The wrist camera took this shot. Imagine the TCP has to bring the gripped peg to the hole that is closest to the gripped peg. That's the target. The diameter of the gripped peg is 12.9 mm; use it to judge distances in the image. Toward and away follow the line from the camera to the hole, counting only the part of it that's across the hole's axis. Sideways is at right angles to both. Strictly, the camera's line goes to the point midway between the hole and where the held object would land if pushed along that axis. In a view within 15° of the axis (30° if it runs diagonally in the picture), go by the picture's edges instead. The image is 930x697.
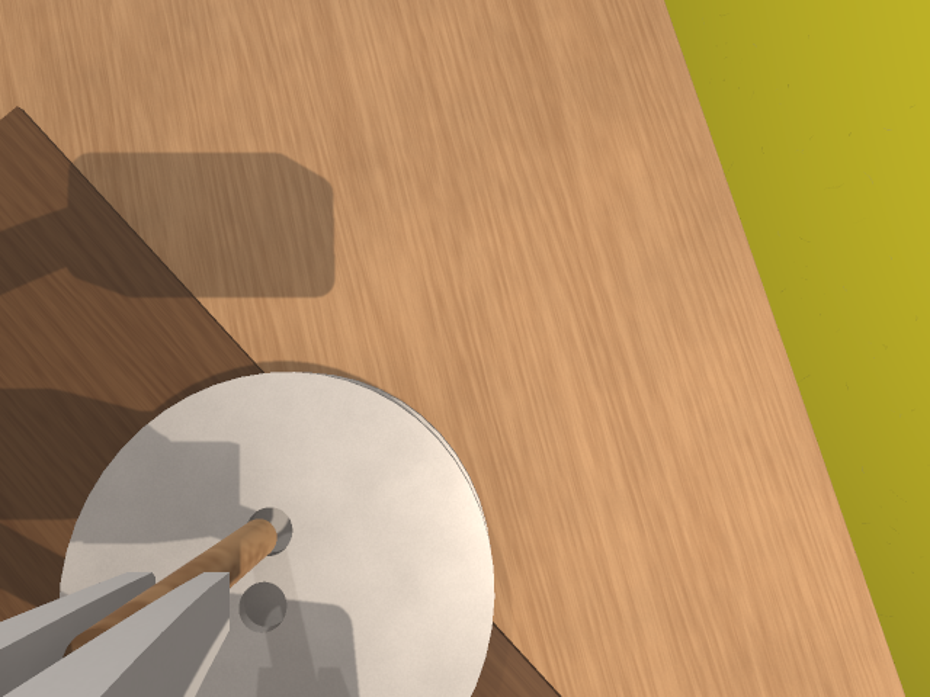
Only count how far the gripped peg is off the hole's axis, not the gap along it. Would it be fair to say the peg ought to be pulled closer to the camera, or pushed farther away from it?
pulled

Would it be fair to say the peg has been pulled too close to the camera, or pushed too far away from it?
pushed

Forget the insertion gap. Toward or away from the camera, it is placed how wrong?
Too far away from the camera
